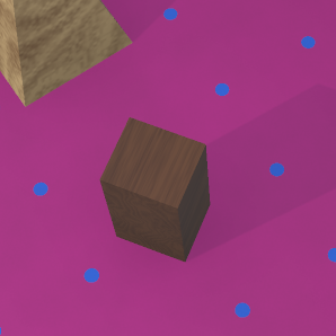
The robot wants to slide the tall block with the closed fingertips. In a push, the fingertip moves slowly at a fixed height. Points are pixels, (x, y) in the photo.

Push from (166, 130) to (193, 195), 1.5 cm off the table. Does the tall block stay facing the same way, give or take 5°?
No
